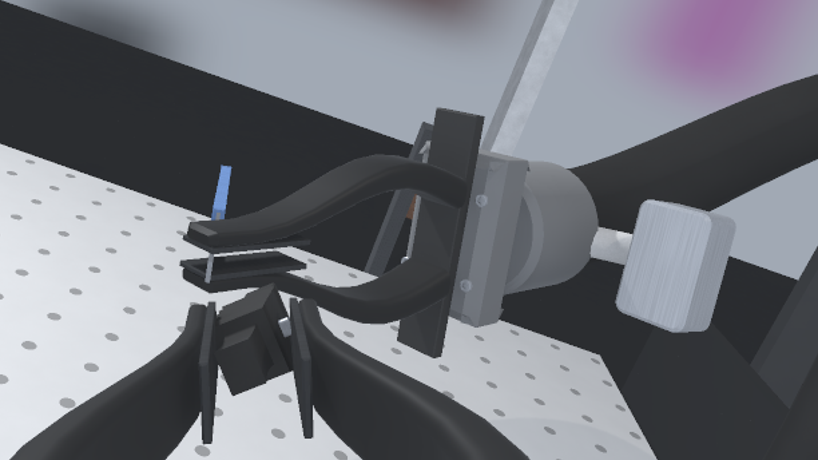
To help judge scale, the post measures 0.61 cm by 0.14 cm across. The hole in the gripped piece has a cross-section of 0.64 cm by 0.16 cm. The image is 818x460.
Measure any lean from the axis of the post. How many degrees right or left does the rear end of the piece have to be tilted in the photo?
9° right.

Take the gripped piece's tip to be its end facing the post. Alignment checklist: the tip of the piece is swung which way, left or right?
right

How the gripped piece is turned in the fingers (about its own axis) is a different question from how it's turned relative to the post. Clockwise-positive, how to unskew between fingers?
+21°

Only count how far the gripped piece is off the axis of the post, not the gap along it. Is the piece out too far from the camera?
Yes

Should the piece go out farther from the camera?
No

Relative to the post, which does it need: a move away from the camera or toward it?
toward

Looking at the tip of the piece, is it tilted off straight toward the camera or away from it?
Away

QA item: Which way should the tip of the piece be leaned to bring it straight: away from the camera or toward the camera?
The tip should be leaned 5° toward the camera.

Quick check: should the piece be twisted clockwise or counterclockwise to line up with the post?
clockwise

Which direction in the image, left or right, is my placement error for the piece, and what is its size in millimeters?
Right, 17 mm

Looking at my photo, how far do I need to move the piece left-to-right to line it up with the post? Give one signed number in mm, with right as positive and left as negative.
-17 mm

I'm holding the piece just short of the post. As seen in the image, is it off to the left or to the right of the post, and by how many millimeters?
To the right, 17 mm
